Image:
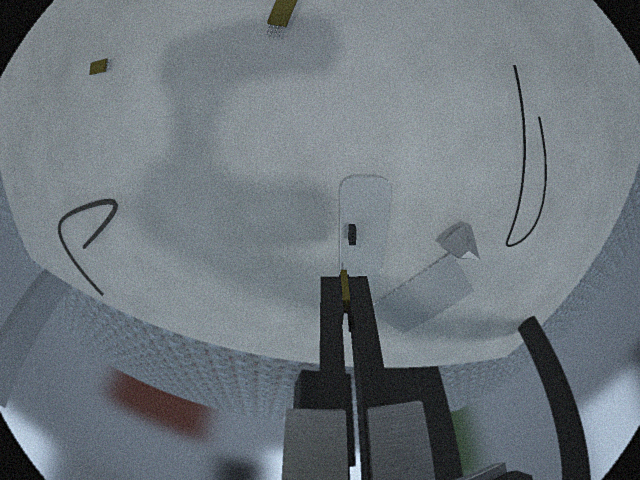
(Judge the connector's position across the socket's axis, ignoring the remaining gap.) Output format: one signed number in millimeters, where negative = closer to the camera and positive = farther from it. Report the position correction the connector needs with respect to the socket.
-2.2
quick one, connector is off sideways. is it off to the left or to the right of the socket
to the left
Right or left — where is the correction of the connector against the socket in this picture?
Right
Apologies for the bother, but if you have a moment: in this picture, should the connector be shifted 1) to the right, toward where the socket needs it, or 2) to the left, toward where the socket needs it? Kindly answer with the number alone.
1
